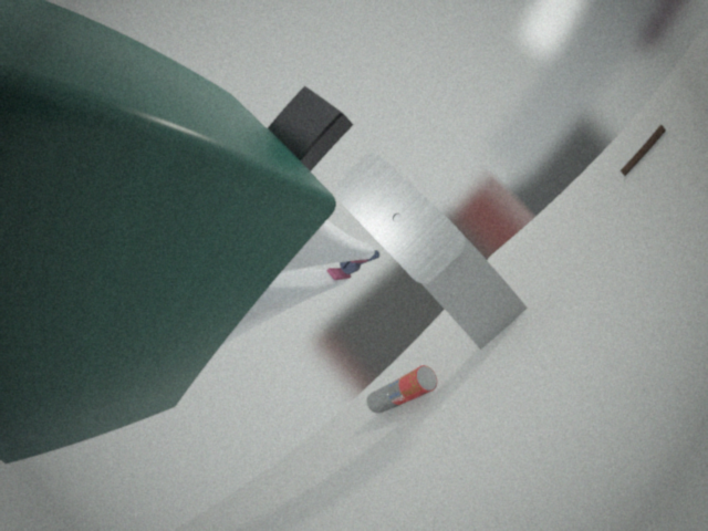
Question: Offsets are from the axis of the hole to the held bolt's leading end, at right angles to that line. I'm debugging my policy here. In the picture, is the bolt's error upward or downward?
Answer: Downward
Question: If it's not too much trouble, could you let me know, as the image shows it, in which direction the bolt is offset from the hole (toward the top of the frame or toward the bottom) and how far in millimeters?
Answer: Toward the bottom of the frame, 23 mm
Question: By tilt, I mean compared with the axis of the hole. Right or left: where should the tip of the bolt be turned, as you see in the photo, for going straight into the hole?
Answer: left
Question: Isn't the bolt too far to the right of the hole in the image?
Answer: No
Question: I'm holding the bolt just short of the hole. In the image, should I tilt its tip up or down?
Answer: Down
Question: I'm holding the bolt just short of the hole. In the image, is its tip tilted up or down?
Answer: Up
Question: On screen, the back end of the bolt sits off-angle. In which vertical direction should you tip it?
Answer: Up
